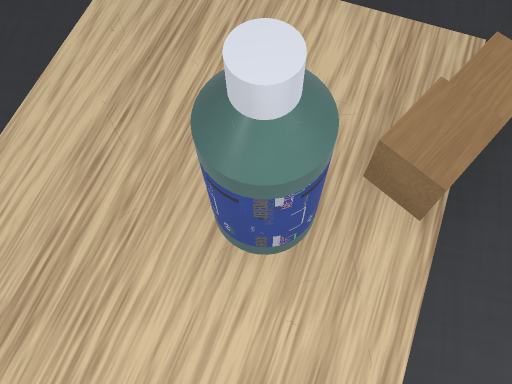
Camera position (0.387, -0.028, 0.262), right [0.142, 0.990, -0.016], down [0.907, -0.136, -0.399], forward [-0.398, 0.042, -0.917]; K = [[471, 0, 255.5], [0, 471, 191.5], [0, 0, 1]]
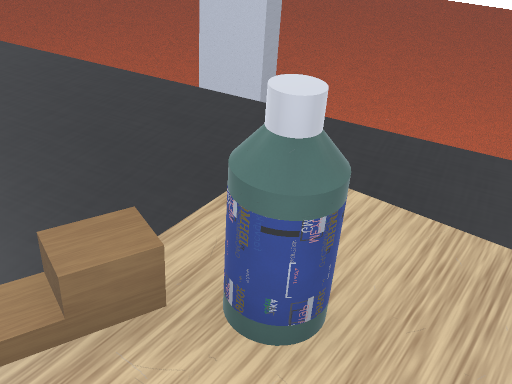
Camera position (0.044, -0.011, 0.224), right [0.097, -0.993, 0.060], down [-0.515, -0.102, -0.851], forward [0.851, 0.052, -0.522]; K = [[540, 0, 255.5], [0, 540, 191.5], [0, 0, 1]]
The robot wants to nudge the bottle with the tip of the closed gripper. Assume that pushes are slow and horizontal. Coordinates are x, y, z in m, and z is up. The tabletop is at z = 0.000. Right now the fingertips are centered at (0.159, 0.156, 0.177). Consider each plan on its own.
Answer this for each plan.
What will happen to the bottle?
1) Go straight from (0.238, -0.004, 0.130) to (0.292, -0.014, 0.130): It starts to tip over.
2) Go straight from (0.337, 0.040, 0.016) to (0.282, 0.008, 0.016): It slides along, and stays upright.
